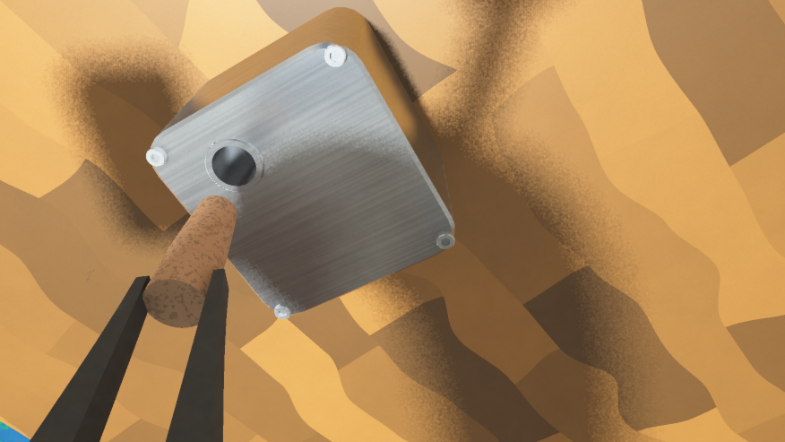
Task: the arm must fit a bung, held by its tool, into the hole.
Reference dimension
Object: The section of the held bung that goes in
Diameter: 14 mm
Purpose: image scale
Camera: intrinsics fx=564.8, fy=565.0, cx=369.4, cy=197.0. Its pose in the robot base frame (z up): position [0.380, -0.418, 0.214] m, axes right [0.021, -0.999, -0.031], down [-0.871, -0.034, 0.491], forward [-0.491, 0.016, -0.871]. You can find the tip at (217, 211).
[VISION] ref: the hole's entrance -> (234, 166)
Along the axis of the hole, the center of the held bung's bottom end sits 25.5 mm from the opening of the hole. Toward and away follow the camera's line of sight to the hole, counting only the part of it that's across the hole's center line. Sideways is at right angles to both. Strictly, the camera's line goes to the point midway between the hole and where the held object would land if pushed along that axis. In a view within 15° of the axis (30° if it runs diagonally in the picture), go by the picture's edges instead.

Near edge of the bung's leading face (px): (225, 198)
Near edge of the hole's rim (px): (243, 148)
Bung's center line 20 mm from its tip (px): (197, 256)
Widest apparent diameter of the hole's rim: 46 px
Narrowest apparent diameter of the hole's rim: 38 px
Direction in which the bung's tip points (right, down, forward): [0.03, -0.54, 0.84]
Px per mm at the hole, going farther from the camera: 2.7
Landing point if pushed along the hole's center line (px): (239, 170)
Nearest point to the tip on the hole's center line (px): (212, 206)
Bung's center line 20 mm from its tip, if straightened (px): (196, 253)

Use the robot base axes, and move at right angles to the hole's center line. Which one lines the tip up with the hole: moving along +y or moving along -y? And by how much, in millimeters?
1 mm +y

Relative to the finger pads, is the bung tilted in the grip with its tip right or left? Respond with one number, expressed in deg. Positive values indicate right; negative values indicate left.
7

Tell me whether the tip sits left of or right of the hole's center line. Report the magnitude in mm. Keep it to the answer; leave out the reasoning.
2 mm right

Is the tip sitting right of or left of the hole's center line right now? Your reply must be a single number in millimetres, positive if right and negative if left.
2

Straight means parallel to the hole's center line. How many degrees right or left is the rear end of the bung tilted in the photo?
2° right.

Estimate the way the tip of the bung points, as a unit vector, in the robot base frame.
[0.06, 0.00, -1.00]

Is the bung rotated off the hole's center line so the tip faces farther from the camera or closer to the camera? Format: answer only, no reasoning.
Closer

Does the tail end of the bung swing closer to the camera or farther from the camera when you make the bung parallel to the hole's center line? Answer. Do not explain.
Closer

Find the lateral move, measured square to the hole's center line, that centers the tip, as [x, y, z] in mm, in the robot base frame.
[1.6, 1.5, 0.0]

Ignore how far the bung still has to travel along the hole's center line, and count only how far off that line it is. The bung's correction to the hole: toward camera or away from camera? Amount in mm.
Toward camera, 1 mm.

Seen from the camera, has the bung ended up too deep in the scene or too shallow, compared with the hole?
Too deep
